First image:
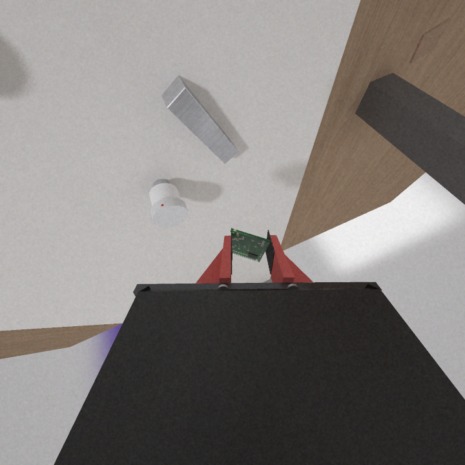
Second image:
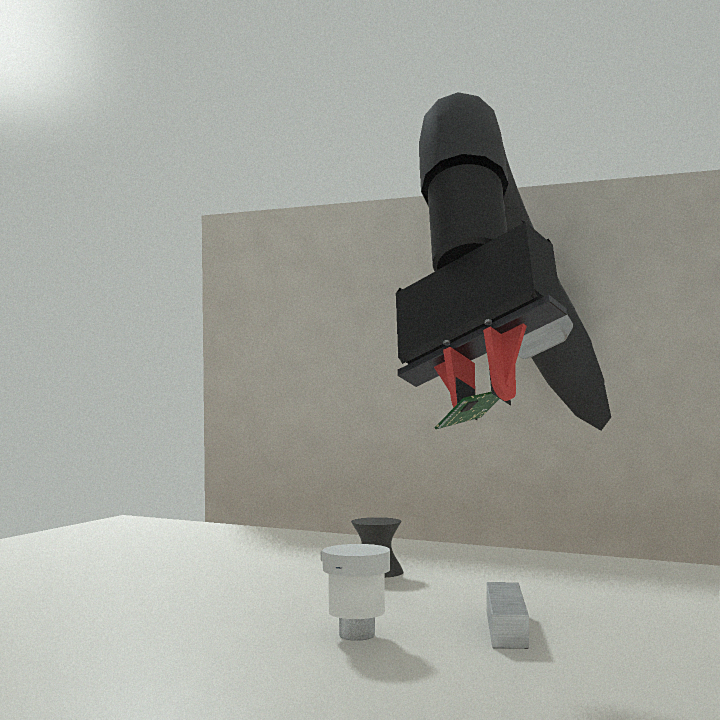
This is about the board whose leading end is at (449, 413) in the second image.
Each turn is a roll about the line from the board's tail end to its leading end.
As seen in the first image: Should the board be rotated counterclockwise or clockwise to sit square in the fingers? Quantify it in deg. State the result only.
19° counterclockwise

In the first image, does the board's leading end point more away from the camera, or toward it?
Away
